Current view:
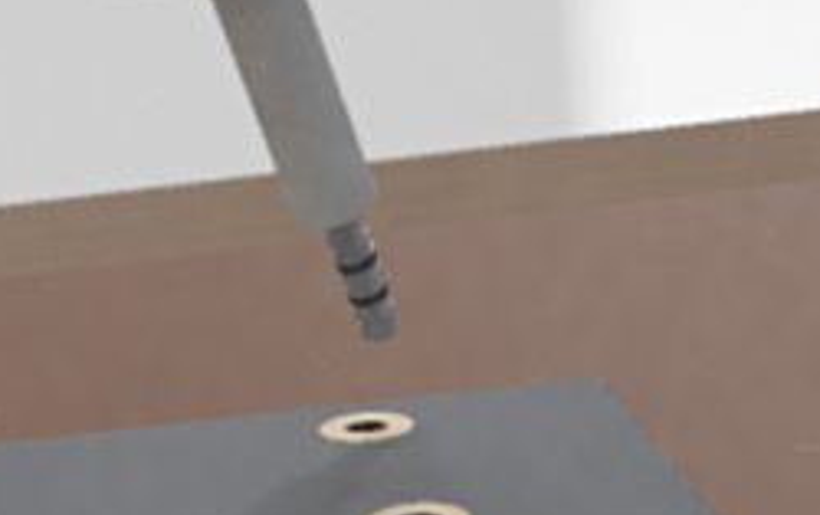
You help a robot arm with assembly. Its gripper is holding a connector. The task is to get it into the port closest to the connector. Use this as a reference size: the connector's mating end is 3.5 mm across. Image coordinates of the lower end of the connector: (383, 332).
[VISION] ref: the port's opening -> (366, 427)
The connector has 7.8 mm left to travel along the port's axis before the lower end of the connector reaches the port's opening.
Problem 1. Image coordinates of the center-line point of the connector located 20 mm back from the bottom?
(313, 144)
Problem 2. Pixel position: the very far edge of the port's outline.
(366, 420)
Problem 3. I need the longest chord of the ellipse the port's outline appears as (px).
46
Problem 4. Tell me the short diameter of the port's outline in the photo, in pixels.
13
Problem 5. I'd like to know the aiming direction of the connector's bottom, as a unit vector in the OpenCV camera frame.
[0.35, 0.77, 0.54]
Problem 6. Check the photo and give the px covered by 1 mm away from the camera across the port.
3.4
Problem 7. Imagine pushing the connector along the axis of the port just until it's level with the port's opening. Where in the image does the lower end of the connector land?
(390, 420)
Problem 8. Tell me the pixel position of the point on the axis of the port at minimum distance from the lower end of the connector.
(360, 339)
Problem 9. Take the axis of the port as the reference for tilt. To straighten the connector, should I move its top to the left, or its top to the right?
Top to the right
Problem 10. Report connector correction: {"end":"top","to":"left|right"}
{"end":"top","to":"right"}
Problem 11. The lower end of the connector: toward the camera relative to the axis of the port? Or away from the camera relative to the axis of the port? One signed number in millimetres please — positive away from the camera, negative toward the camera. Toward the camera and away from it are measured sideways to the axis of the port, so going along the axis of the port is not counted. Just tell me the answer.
1.4
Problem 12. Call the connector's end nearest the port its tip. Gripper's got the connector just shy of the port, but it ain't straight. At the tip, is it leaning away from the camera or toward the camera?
Away
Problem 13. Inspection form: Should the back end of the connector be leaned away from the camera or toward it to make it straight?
The back end should be leaned 21° away from the camera.
